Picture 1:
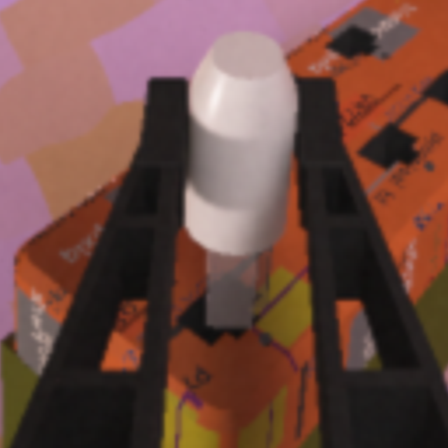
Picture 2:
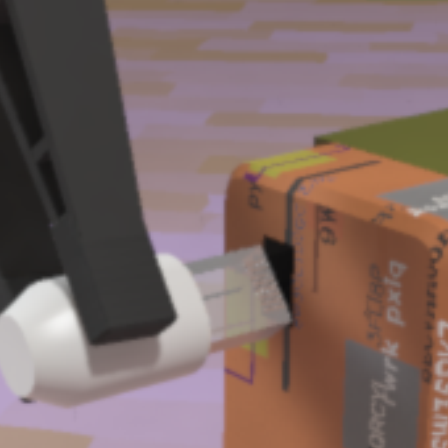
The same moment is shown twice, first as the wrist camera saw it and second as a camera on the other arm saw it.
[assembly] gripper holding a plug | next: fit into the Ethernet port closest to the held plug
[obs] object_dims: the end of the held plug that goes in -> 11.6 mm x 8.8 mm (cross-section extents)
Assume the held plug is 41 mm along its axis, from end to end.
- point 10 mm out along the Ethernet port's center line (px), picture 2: (220, 296)
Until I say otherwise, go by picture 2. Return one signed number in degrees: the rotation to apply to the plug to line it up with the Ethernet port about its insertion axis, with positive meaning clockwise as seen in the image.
39
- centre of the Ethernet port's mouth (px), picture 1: (219, 307)
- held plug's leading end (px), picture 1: (229, 294)
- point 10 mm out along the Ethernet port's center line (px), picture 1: (222, 252)
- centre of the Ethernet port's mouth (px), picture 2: (278, 281)
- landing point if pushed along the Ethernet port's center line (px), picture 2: (275, 289)
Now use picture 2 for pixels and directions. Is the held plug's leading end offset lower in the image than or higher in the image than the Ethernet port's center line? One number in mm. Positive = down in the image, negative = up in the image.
1.0
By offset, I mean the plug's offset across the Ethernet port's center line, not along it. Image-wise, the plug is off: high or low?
Low
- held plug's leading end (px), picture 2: (265, 291)
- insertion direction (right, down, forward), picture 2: [0.85, -0.25, 0.46]
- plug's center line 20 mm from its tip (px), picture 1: (237, 183)
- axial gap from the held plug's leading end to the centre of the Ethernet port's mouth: 1.7 mm
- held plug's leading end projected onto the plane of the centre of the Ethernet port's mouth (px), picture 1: (228, 304)
